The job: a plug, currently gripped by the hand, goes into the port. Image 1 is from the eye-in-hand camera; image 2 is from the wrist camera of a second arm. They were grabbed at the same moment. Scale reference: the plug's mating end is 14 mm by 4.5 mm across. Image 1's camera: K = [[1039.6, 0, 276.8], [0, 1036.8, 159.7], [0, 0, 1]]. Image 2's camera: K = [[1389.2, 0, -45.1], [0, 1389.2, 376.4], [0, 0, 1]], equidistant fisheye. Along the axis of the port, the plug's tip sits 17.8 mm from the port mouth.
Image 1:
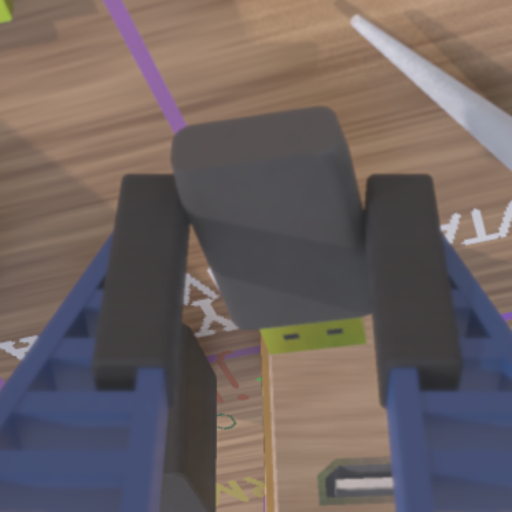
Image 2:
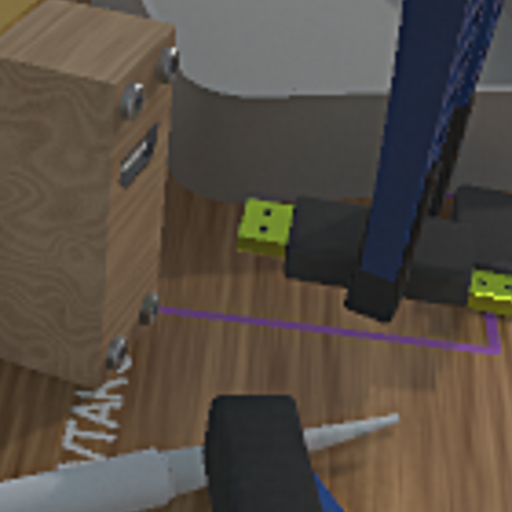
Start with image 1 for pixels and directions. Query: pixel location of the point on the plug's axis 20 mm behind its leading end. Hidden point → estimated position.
(290, 253)

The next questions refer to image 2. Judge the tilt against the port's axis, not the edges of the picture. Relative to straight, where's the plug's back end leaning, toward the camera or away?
It's leaning away from the camera.

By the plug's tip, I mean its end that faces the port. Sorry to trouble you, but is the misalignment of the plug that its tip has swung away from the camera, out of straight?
No

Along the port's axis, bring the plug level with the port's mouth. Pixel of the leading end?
(151, 201)

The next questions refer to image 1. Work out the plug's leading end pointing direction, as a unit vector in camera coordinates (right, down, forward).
[0.20, 0.67, 0.72]

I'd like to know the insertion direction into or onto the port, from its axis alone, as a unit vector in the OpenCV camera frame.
[0.00, 0.69, 0.72]

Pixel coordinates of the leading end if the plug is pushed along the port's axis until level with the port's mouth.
(314, 401)

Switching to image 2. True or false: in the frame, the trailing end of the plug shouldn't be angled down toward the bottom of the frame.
False

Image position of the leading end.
(241, 227)

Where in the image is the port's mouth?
(138, 158)

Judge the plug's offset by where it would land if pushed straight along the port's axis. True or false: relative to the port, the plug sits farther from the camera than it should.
True

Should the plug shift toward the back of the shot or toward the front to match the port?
Toward the front

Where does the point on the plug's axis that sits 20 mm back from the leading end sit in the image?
(349, 245)

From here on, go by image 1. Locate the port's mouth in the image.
(374, 480)

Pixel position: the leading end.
(318, 337)

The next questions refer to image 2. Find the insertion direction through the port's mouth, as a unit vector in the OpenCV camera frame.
[-0.87, -0.30, 0.39]

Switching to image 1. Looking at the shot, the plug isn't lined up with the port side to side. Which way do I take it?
Right

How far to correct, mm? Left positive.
-10.2 mm
